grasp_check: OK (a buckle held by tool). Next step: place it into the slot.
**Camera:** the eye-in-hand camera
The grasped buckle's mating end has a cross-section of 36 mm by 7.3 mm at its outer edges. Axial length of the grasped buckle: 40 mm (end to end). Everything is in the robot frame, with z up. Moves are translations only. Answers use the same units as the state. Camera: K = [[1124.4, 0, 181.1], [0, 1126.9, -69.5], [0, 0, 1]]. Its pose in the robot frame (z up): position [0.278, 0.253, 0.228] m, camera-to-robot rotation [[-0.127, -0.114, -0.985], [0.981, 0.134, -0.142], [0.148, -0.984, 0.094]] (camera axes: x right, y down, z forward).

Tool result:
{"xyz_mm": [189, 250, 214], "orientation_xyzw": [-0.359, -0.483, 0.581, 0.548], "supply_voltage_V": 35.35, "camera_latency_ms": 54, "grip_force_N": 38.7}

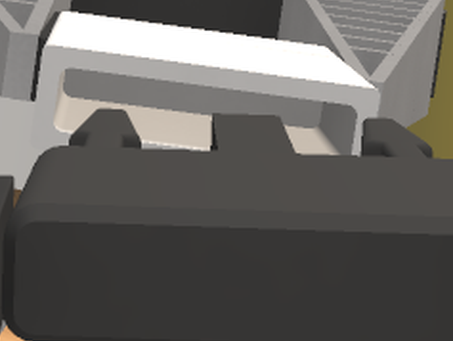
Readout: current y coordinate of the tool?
250

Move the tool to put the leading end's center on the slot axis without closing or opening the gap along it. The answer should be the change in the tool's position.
[0, -3, -1]

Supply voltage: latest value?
35.35 V
